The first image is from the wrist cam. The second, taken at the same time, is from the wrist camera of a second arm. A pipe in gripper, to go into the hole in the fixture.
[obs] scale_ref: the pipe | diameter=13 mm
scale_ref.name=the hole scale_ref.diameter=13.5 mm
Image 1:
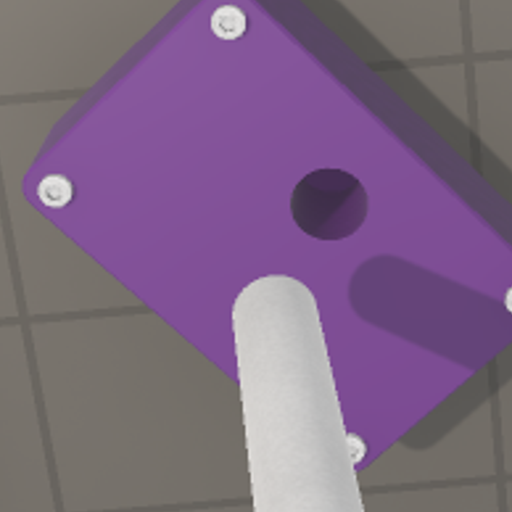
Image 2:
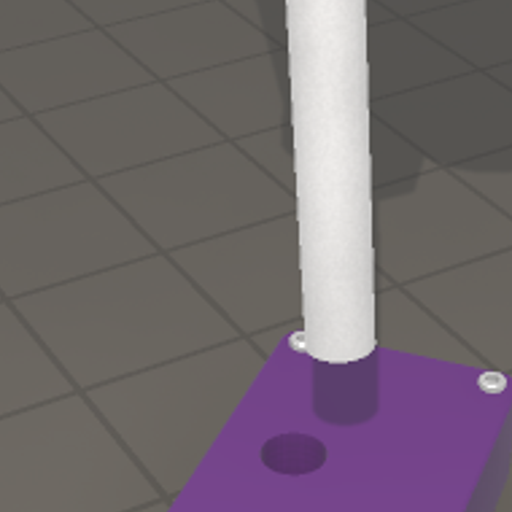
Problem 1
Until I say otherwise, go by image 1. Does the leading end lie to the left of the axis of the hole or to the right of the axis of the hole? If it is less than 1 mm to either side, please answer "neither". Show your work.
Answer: Leading end at (274, 313), hole at (329, 204)
Gap along the axis ≈ 29.9 mm
Pushed straight in, it lands at (284, 235)
Its miss has a component of 42.4 px to the left
Scale that way ≈ 5.8 px/mm
Offset = 42.4 / 5.8 = 7.3 mm
Answer: left

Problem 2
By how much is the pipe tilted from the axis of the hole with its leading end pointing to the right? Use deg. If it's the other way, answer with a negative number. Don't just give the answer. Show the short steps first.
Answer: Leading end at (274, 313)
50 mm back along its center line: (305, 494)
If it were straight, that would be at (253, 497)
The difference has a component of 52.3 px to the right
At about 8.1 px/mm, that's 52.3 / 8.1 = 6.5 mm
Its back end leans asin(6.5 / 50) = 7° that way, so its leading end points to the left
Answer: -7

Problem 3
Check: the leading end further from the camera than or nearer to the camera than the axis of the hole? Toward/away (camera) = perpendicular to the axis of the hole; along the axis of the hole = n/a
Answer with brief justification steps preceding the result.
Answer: Image 1: leading end at (274, 313), hole at (329, 204)
Image 2: leading end at (340, 345), hole at (293, 453)
Let g be the gap along the axis, d the offset away from image 1's camera, and s the offset to the right in image 1
s ≈ -7.3 mm
In image 1 it looks 17.2 mm out along the axis: 0.39 g + 0.92 d + 0.03 s = 17.2
In image 2 it looks 20.3 mm out along the axis: 0.78 g + 0.22 d + 0.59 s = 20.3
Solving: g = 29.8 mm, d = 6.3 mm
Answer: further
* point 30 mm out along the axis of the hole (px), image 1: (325, 280)
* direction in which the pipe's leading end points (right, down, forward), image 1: [-0.15, -0.31, 0.94]
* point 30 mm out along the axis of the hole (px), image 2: (294, 330)
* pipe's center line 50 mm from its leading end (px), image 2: (329, 85)
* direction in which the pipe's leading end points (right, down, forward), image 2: [0.07, 0.83, 0.55]
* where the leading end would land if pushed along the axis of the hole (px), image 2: (336, 468)

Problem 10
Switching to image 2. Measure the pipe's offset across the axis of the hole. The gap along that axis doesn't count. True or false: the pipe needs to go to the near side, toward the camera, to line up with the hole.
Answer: False

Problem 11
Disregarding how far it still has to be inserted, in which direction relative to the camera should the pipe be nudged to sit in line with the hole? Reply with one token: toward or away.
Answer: away

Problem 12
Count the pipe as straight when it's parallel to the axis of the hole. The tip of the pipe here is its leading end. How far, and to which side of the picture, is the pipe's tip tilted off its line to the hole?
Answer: 4° to the right

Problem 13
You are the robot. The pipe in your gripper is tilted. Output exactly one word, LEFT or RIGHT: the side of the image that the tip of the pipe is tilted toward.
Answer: RIGHT
